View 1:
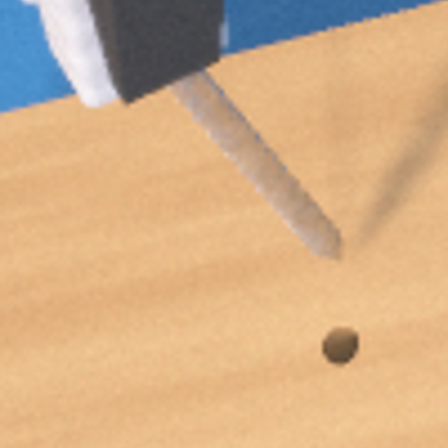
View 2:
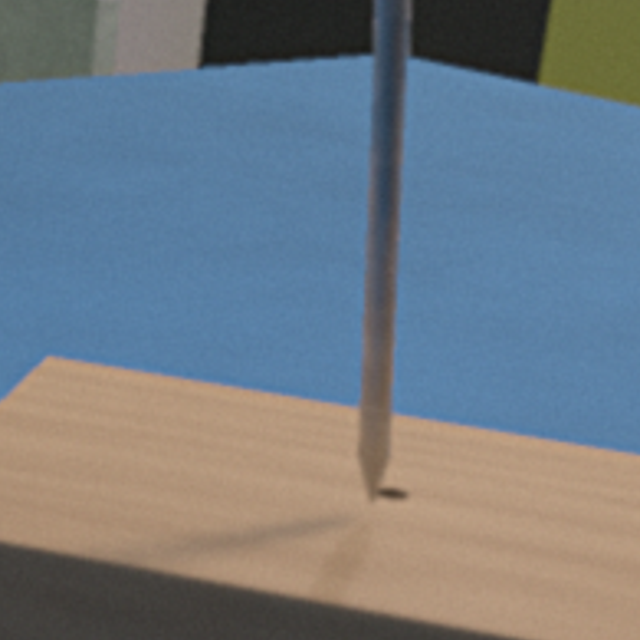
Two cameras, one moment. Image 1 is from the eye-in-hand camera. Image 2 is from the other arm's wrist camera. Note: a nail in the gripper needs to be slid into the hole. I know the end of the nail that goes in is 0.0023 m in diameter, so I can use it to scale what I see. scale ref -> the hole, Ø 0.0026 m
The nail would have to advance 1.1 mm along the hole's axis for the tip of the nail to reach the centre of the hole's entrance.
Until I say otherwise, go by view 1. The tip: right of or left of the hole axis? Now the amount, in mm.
0.3 mm right

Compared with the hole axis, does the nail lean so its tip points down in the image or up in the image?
Down

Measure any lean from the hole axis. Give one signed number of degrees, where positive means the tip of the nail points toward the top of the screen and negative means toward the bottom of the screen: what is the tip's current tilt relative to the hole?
-3

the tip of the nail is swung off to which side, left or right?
left

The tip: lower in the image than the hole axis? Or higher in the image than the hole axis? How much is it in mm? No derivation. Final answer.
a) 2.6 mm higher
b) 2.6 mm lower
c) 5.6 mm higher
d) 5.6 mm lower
c

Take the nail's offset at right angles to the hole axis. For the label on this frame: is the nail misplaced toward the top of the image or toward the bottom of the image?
Top
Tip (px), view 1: (340, 259)
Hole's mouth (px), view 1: (340, 345)
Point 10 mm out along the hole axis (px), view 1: (278, 302)
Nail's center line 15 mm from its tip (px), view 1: (266, 172)
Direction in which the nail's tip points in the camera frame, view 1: [0.25, 0.38, 0.89]
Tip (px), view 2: (371, 502)
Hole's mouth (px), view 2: (391, 493)
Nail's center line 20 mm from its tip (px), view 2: (383, 233)
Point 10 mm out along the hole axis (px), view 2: (410, 367)
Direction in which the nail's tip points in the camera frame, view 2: [0.01, 0.93, 0.36]
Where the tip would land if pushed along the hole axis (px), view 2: (369, 515)
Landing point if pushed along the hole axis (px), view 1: (346, 264)

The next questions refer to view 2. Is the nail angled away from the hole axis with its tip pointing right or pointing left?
Right

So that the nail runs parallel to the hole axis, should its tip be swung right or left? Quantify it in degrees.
6 degrees left
